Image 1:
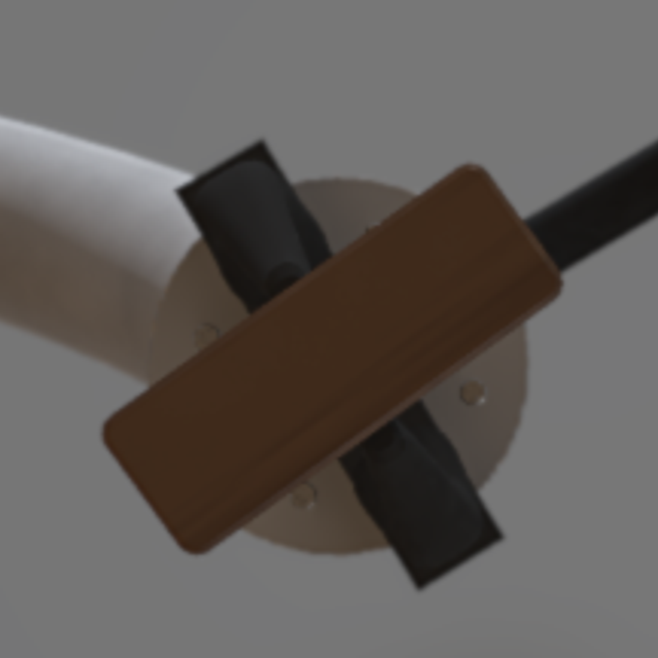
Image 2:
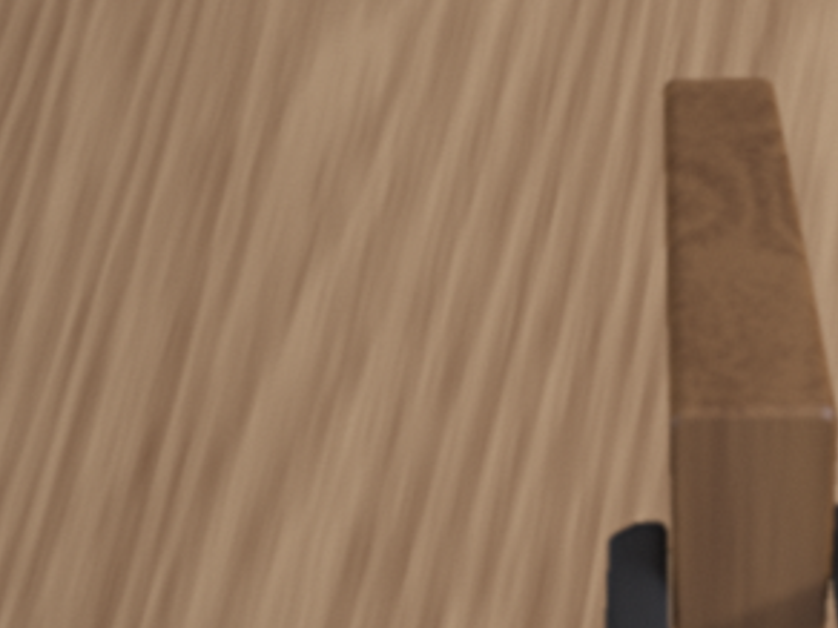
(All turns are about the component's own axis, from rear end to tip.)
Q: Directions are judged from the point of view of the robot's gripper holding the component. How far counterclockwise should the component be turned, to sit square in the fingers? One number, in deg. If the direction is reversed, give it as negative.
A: 5
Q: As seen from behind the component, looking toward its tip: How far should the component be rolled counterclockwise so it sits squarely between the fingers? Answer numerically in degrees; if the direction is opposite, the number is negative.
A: 5
